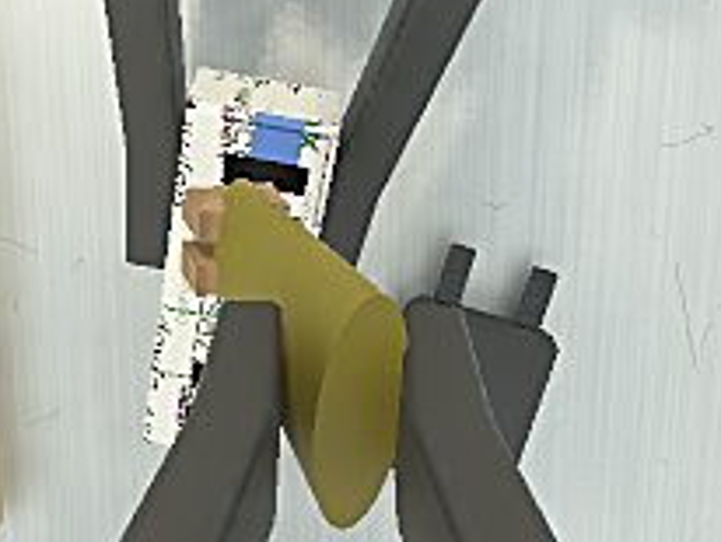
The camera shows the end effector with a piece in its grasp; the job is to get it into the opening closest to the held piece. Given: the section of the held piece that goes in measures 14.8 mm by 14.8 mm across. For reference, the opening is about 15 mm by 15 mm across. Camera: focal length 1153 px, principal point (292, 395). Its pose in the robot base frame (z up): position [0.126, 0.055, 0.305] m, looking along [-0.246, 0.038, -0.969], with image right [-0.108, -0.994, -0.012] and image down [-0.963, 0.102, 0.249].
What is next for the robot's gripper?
Tilt the piece's tail end 22° to the left, pivoting on its leading end. Twist it 6° clockwise, as seen from its tail end. Move the piece 5.7 mm to the right. Then guide it straight in.
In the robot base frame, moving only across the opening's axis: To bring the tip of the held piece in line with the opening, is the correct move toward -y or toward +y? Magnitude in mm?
5.4 mm -y
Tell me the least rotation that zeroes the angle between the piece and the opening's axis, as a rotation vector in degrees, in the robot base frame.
[-20, 6, -6]
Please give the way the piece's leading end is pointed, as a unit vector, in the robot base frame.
[0.37, 0.32, -0.87]
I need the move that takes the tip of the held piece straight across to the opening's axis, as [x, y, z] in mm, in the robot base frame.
[-1.8, -5.4, -0.3]
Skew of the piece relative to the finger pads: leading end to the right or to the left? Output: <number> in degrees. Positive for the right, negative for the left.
-22
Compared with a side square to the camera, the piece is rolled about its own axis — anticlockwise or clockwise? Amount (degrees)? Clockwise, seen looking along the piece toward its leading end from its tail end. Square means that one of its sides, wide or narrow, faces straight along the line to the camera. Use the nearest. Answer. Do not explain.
34° clockwise
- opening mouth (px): (261, 200)
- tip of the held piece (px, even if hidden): (223, 225)
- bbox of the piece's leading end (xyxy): [181, 183, 266, 265]
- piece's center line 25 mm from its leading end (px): (274, 296)
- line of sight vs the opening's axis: 21°
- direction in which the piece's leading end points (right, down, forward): [-0.34, -0.54, 0.77]
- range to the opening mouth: 20.7 cm
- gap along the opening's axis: 14.6 mm
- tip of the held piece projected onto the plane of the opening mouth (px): (229, 193)
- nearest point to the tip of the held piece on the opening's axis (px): (257, 232)
